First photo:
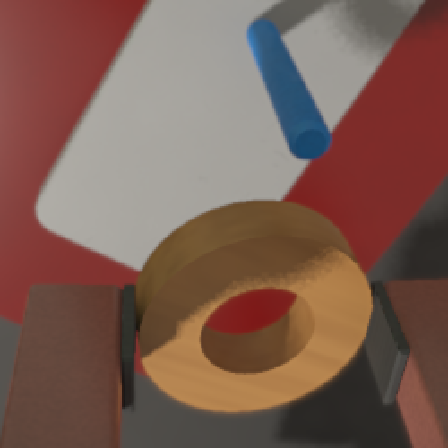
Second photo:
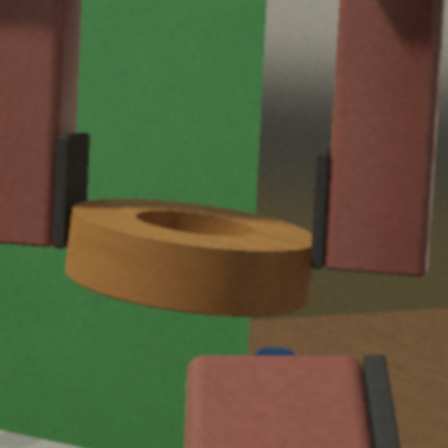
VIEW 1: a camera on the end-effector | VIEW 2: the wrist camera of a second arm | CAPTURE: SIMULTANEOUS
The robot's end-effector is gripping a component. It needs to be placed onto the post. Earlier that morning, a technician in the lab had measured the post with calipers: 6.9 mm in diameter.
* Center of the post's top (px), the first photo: (310, 143)
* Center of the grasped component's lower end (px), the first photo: (246, 293)
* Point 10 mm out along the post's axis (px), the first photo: (324, 176)
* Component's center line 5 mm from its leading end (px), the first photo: (252, 315)
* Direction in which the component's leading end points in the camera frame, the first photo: [-0.09, -0.52, 0.85]
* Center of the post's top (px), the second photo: (276, 350)
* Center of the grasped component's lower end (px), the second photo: (187, 284)
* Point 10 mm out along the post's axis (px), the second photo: (279, 284)
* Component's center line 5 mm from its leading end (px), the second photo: (192, 249)
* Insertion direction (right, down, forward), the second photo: [-0.05, 1.00, 0.08]
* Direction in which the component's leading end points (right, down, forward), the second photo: [-0.13, 0.98, 0.12]
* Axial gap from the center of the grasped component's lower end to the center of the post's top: 0.012 m
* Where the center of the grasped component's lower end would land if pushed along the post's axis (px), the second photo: (183, 371)
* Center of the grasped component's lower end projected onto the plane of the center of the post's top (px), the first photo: (237, 246)

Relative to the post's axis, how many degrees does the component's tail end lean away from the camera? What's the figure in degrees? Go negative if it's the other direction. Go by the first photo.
3.3

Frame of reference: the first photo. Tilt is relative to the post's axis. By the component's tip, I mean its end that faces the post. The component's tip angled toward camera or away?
toward

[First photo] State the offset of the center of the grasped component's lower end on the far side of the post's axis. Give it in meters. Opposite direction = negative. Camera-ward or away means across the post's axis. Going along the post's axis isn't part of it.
0.015

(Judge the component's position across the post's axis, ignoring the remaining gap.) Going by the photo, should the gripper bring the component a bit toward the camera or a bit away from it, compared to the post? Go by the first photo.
A bit toward the camera, 15 mm.

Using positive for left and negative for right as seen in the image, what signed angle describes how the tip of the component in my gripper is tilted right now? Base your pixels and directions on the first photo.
4.4°

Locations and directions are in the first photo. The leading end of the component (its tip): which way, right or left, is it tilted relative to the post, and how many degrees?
Left, 4.4°

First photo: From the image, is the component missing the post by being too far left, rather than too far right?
Yes

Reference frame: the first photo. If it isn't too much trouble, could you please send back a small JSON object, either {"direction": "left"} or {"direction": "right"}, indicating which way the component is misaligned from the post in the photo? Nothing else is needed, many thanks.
{"direction": "left"}

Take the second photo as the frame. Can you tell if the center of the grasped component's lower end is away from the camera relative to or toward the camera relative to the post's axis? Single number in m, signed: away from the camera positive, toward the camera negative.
-0.017

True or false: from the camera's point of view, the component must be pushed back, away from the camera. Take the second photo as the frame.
True
